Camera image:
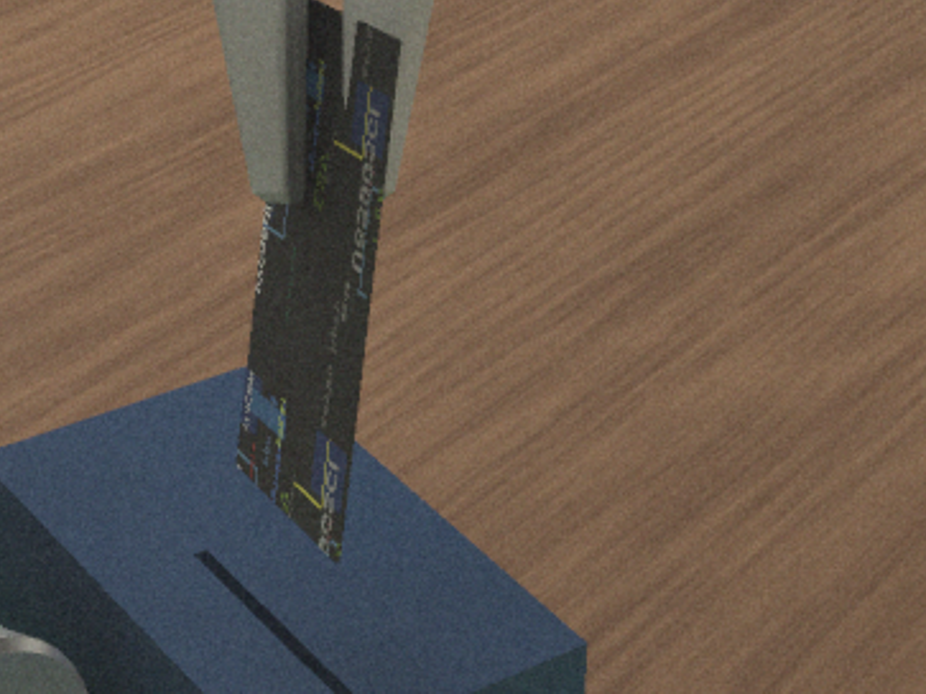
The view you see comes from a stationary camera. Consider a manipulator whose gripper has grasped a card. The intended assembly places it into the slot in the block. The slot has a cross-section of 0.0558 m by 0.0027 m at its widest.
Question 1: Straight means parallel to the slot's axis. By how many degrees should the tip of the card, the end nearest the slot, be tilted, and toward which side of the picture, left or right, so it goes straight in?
7° to the right
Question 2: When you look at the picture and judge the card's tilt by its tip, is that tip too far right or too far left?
The tip is too far left.
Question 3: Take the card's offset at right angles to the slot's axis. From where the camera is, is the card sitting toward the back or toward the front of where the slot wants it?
front
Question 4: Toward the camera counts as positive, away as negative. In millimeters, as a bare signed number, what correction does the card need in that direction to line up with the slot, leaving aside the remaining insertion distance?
-6
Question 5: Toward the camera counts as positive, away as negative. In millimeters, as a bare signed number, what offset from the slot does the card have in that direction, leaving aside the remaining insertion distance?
6
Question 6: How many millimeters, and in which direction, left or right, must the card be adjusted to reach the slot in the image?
1 mm, left
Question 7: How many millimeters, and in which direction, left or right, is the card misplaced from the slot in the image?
1 mm, right
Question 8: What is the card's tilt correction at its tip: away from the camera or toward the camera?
The tip needs 18° away from the camera.
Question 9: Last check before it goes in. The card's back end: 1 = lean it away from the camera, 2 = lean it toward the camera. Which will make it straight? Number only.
2
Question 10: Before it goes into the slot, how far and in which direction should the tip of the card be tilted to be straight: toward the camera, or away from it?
18° away from the camera
